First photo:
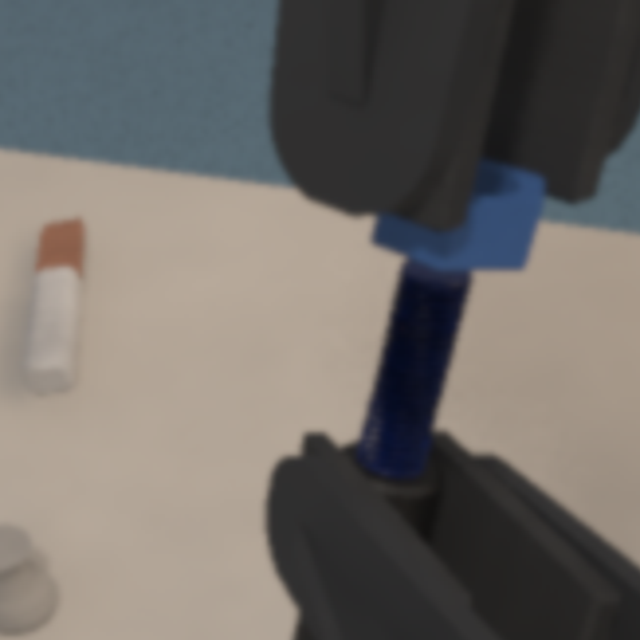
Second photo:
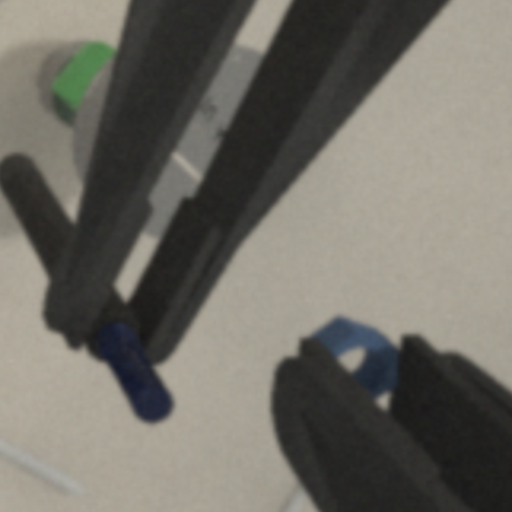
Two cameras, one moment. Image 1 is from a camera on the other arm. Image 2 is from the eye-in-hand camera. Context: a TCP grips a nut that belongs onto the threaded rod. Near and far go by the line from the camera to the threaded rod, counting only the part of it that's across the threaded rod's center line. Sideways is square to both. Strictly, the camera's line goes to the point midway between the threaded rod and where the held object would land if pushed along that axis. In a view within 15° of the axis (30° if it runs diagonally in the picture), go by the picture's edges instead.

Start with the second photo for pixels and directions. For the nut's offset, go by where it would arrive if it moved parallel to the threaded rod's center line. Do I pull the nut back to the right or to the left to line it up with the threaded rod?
left
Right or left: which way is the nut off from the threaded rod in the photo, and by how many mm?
Right, 23.2 mm
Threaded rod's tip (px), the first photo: (437, 269)
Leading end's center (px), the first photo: (446, 244)
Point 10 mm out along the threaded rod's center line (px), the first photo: (463, 163)
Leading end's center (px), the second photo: (337, 353)
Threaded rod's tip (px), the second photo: (154, 406)
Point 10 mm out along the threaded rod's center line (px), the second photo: (178, 447)
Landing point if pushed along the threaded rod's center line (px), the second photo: (298, 313)
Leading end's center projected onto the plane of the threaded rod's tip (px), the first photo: (412, 380)
